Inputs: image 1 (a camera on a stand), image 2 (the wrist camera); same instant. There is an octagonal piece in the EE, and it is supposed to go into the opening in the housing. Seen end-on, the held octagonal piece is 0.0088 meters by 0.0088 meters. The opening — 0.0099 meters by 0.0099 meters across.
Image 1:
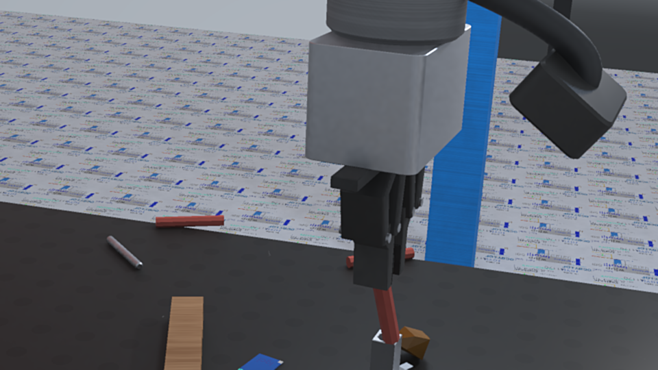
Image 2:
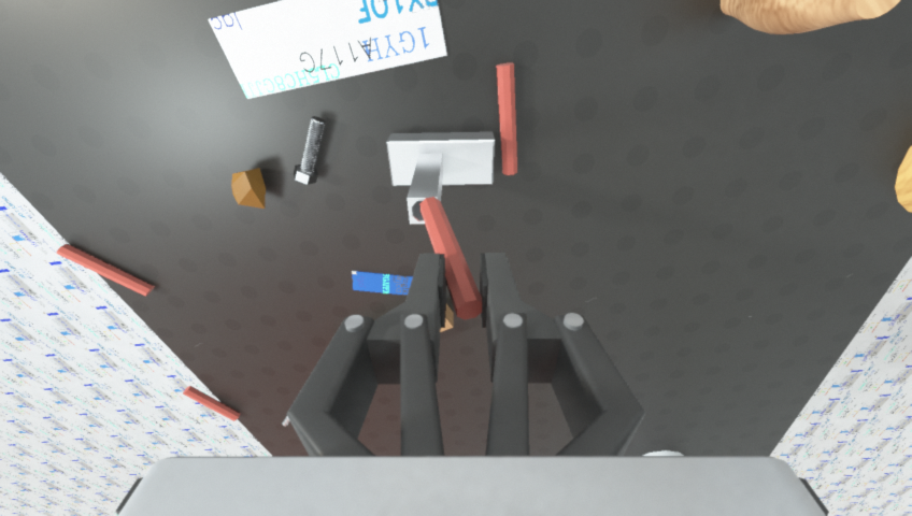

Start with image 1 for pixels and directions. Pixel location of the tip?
[391, 338]
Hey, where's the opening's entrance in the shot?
[387, 336]
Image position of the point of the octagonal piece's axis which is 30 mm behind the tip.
[383, 295]
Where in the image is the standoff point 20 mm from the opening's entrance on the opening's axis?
[389, 304]
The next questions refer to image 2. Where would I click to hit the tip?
[430, 205]
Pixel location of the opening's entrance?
[423, 211]
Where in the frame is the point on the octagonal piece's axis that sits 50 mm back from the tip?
[461, 287]
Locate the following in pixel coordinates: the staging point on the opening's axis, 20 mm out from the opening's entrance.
[418, 234]
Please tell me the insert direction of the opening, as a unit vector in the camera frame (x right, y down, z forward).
[0.01, -0.58, 0.82]
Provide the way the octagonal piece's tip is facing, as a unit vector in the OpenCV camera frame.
[-0.26, -0.65, 0.71]
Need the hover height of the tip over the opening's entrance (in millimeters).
1.6 mm
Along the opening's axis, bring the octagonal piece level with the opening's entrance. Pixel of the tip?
[430, 204]
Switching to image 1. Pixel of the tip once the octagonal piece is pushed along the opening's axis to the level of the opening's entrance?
[391, 341]
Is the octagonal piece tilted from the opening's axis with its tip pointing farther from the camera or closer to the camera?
farther
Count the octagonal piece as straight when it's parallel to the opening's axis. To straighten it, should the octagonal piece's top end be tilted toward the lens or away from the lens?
Away from the lens, 13 degrees.
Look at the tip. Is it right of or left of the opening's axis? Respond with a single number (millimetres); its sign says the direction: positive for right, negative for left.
+2.4
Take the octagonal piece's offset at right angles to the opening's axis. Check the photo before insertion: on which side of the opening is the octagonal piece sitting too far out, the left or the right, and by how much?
The right, 2.4 mm
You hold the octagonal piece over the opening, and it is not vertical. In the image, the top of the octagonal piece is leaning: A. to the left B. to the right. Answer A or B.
A
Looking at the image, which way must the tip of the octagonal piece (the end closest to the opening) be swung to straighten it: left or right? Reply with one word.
left
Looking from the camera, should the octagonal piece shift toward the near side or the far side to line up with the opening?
Far side
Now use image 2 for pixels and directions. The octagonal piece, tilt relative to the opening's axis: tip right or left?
left
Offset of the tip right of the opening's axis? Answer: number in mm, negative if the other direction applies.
+2.8
